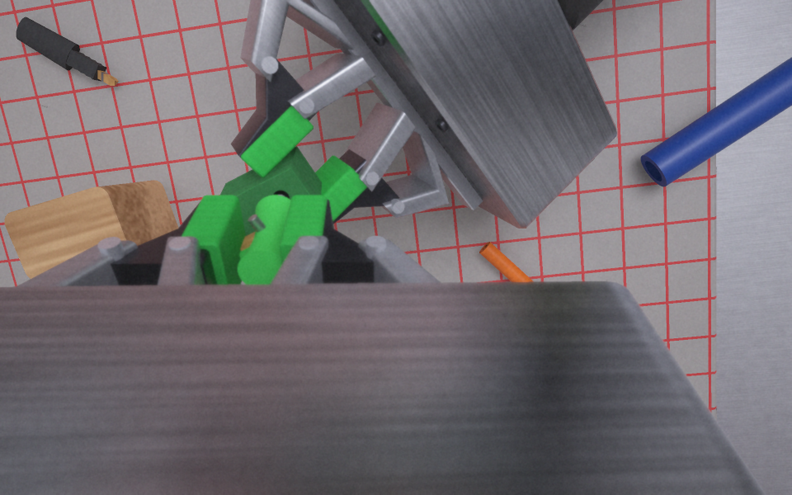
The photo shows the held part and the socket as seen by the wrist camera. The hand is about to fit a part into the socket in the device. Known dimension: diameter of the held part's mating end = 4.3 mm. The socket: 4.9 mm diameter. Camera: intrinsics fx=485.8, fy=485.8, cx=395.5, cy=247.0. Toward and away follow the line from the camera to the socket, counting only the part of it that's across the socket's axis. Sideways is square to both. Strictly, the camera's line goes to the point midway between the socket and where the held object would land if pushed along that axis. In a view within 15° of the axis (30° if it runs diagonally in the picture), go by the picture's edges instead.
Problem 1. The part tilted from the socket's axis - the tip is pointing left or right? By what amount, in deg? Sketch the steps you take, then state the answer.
Tip at (280, 200)
30 mm back along its center line: (267, 257)
If it were straight, that would be at (263, 259)
The difference has a component of 2.9 px right
At about 3.99 px/mm, that's 2.9 / 3.99 = 0.7 mm
Its rear end leans asin(0.7 / 30) = 1° that way, so its tip points left
Answer: left, 1 degree

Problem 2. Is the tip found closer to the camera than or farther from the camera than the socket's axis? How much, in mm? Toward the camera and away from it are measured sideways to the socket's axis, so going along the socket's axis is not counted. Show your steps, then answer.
Tip at (280, 200), socket at (281, 197)
Gap along the axis ≈ 1.6 mm
Pushed straight in, it lands at (281, 197)
Its miss has a component of 0.4 px farther from the camera
Scale that way ≈ 2.75 px/mm
Offset = 0.4 / 2.75 = 0.1 mm
Answer: farther, 0.1 mm

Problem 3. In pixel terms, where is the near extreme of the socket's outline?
(283, 190)

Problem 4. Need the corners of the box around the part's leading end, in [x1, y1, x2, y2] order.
[273, 194, 287, 206]

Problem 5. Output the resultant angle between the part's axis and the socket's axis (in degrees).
2 degrees
